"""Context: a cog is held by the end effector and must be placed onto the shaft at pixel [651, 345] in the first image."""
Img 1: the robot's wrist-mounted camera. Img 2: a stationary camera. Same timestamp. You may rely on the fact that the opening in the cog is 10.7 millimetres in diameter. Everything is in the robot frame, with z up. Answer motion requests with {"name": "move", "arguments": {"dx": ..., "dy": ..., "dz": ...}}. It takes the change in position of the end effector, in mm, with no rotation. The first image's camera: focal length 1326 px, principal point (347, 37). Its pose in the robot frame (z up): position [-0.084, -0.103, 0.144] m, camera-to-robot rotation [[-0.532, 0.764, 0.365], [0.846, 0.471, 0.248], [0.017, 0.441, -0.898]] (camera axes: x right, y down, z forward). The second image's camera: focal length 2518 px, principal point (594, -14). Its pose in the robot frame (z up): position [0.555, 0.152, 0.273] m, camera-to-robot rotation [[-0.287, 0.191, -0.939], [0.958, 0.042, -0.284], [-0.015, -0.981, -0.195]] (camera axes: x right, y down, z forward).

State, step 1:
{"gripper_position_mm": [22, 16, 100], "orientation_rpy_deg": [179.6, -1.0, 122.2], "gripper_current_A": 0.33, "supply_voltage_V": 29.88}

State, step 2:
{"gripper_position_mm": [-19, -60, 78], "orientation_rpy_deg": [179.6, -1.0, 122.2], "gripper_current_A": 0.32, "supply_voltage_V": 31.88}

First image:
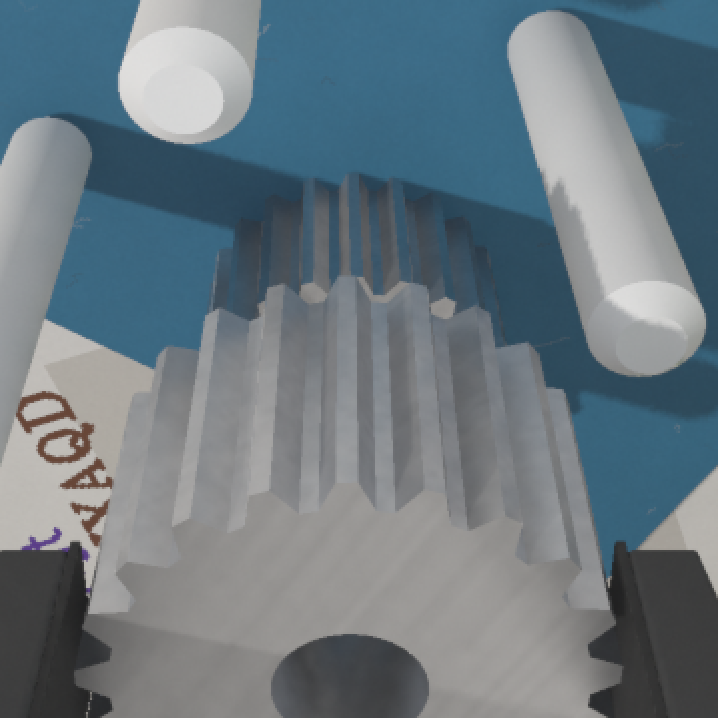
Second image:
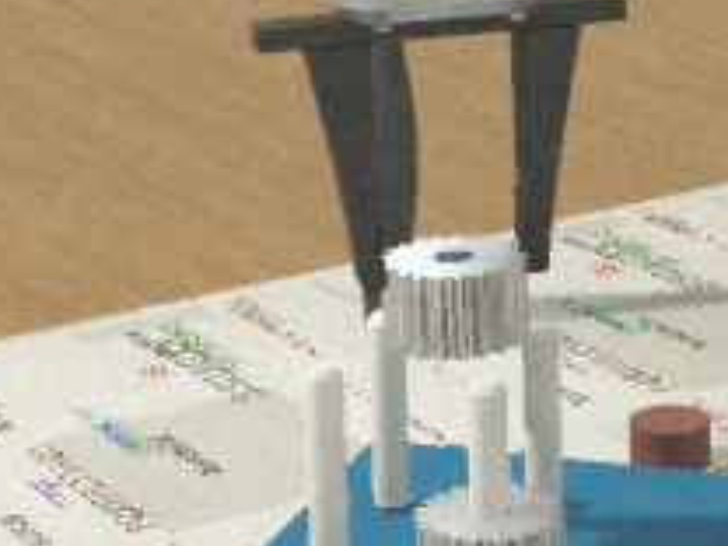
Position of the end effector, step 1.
[22, 16, 100]

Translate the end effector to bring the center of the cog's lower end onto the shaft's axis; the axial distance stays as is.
{"name": "move", "arguments": {"dx": -21, "dy": 16, "dz": 0}}
